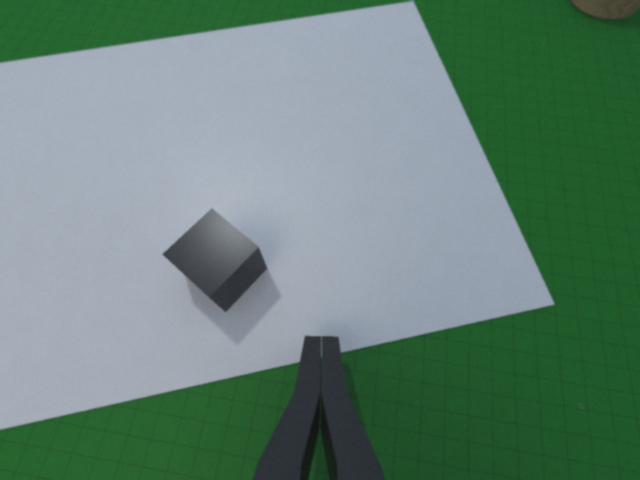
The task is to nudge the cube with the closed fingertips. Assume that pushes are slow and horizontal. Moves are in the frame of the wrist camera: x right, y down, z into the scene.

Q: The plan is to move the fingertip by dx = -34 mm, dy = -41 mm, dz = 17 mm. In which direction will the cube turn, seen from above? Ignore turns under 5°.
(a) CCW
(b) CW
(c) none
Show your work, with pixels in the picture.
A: The push goes from (321, 352) to (245, 250).
In the picture, it goes mostly up.
The center of mass is at (219, 261). Projected to the push's height, it's at (221, 265).
The push's line passes right of the center of mass.
Pushing up, right of the center of mass, turns it counterclockwise.
Answer: a
